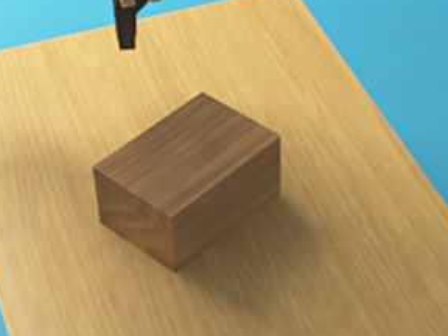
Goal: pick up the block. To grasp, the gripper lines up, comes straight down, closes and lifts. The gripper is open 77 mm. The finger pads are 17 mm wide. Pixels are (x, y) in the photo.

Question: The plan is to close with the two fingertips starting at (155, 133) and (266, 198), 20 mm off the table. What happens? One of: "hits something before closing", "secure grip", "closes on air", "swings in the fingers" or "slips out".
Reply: secure grip
